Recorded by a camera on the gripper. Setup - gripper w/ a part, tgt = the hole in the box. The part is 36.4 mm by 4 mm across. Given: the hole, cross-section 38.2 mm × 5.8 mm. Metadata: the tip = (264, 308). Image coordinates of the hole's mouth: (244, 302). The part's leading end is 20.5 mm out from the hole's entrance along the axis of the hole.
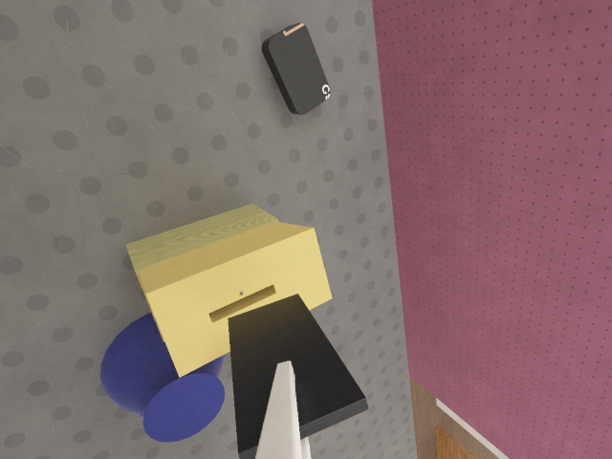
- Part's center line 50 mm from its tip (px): (283, 362)
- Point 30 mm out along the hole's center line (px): (265, 320)
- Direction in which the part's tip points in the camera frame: [-0.27, -0.17, 0.95]
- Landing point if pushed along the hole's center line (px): (250, 298)
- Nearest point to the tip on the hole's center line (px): (257, 314)
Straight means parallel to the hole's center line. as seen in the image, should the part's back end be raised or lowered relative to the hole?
it should be raised.
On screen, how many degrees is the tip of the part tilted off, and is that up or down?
4°, up
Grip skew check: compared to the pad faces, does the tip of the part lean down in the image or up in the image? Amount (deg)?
0°
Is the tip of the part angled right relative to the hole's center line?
Yes
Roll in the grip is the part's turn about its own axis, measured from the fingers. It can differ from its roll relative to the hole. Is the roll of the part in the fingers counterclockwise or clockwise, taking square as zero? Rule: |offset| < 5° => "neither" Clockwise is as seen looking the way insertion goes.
neither
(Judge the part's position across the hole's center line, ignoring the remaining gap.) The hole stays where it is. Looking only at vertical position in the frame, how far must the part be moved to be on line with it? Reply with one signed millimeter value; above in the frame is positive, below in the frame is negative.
-1.9 mm
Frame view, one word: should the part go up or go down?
down
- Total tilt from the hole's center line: 15°
